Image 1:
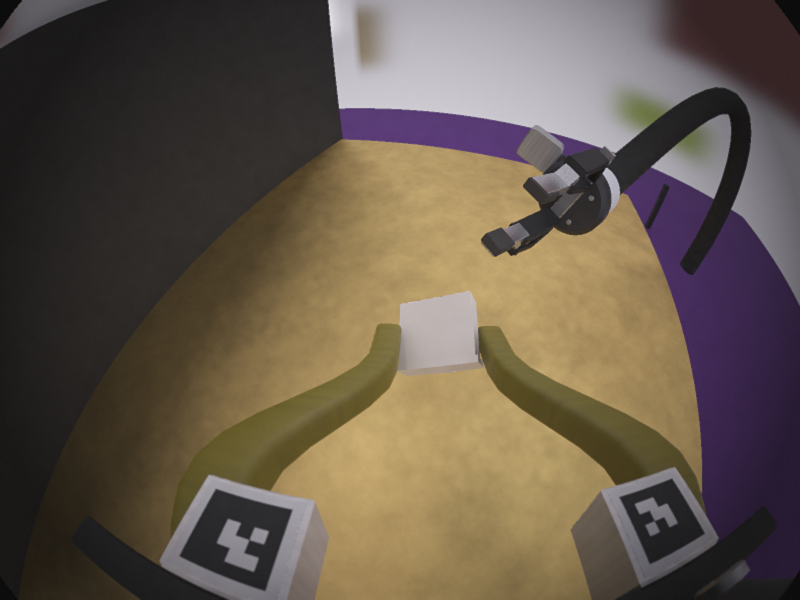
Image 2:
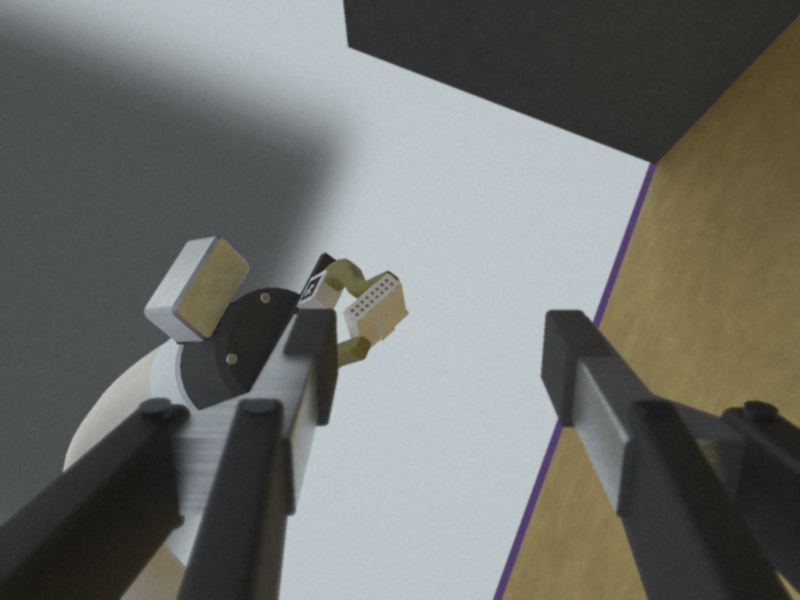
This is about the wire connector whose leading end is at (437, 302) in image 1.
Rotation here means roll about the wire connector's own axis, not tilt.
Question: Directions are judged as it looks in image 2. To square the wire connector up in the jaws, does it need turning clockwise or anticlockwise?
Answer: Anticlockwise

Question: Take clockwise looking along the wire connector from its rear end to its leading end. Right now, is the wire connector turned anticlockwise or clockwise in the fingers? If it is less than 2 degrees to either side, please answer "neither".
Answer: Anticlockwise

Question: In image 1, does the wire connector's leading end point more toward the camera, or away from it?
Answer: Away

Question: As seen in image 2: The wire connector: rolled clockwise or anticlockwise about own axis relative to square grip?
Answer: Clockwise

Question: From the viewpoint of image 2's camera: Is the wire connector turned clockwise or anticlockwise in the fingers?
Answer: Clockwise
